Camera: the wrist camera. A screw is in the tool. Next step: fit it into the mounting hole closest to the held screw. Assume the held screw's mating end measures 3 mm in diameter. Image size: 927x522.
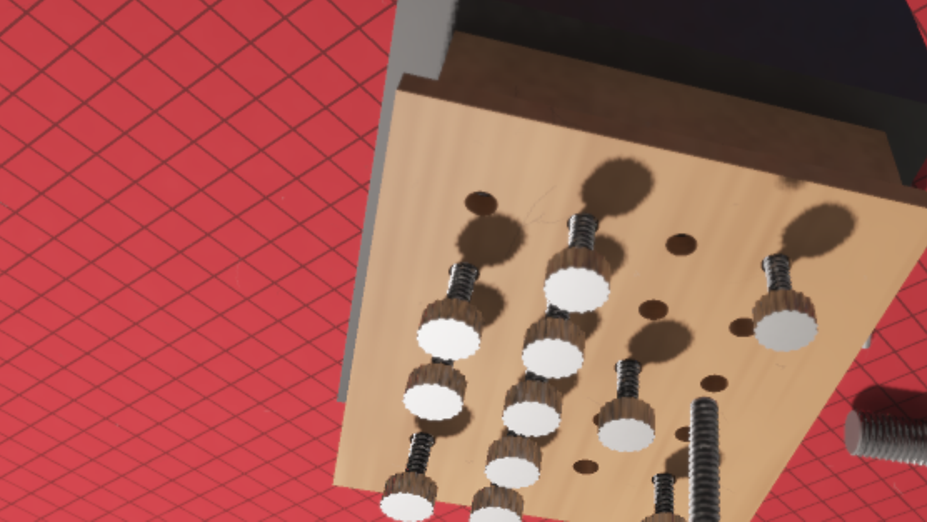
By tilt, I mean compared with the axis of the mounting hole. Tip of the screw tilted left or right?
Right
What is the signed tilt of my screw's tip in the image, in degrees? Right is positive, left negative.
2.2°
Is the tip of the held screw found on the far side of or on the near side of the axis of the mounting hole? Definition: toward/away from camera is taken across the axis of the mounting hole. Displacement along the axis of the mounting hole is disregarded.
far side
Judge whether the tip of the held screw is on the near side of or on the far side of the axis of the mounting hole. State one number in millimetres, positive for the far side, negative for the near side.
3.1
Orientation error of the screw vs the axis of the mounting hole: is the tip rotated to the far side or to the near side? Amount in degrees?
far side, 2.3 degrees
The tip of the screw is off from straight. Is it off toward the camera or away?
away
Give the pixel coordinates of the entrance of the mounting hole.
(681, 245)
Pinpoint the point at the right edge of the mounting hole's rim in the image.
(697, 244)
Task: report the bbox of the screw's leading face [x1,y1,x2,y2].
[690, 395, 718, 413]
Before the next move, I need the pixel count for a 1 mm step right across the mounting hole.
8.4
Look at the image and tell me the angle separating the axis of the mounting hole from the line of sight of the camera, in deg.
46.4 degrees
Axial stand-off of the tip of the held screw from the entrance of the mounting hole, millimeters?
19.4 mm
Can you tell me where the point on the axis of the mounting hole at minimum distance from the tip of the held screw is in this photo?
(685, 386)
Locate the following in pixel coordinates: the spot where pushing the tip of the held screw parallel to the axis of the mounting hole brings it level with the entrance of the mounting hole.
(697, 262)
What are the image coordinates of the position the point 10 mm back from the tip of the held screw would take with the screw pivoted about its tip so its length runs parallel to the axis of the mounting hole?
(708, 498)
